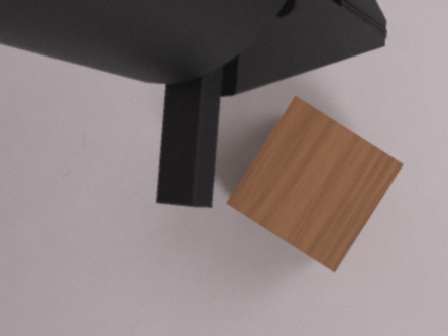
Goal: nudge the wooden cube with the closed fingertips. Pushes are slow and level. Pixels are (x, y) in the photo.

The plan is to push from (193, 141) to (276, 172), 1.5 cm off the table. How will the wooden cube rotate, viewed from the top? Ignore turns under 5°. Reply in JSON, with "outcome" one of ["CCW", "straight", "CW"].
{"outcome": "straight"}
